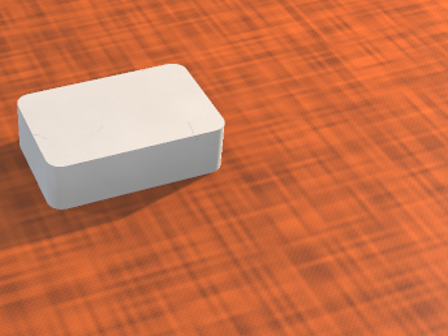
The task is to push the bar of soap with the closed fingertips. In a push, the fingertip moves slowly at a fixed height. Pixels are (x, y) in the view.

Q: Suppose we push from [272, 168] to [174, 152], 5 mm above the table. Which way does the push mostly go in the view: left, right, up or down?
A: left

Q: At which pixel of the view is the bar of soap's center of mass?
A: [119, 133]

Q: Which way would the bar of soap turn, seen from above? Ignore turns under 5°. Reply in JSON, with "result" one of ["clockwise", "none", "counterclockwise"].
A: {"result": "none"}
